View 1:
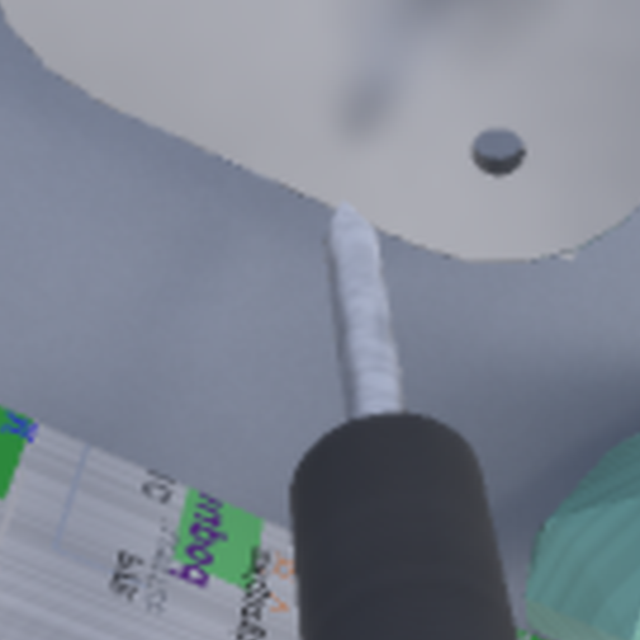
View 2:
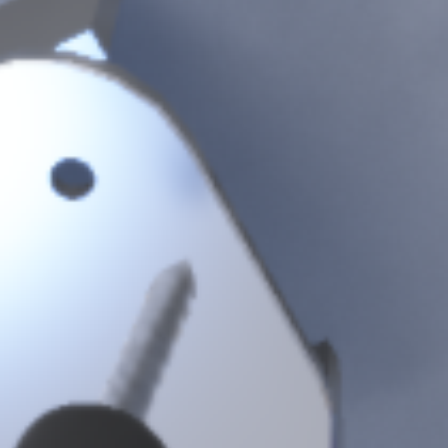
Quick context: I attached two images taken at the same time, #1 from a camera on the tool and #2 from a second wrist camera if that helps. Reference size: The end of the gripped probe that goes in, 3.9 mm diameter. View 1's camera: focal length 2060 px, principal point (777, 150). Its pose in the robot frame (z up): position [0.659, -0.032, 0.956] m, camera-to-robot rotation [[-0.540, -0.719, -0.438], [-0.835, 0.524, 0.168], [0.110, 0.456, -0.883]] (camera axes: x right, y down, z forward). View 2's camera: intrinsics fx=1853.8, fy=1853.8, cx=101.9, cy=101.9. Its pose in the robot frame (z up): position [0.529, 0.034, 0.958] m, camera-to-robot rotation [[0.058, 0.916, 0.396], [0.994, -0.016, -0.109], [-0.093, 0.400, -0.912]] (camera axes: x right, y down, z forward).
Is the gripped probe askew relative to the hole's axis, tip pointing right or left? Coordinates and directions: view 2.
Right
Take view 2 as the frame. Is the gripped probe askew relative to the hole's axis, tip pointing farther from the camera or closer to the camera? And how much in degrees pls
Farther, 3 degrees
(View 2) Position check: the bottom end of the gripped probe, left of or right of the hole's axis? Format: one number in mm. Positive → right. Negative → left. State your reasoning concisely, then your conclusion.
Tip at (186, 260), hole at (72, 179)
Gap along the axis ≈ 5.4 mm
Pushed straight in, it lands at (189, 231)
Its miss has a component of 124.7 px right
Scale that way ≈ 11.27 px/mm
Offset = 124.7 / 11.27 = 11.1 mm
Answer: 11.1
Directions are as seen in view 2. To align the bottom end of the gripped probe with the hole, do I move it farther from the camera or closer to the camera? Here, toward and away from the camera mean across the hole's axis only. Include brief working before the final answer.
View 2: tip at (186, 260), hole at (72, 179)
View 1: tip at (344, 204), hole at (498, 152)
Let g be the gap along the axis, d the offset away from view 2's camera, and s the offset to the right in view 2
s ≈ 11.1 mm
In view 2 it looks 4.5 mm out along the axis: 0.45 g + 0.89 d - 0.07 s = 4.5
In view 1 it looks 4.2 mm out along the axis: 0.46 g - 0.8 d + 0.39 s = 4.2
Solving: g = 5.3 mm, d = 3.2 mm
Answer: Closer
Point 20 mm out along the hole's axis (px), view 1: (495, 282)
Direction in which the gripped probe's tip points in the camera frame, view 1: [-0.25, -0.45, 0.86]
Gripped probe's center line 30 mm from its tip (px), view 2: (114, 429)
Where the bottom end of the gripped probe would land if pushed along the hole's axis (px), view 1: (350, 171)
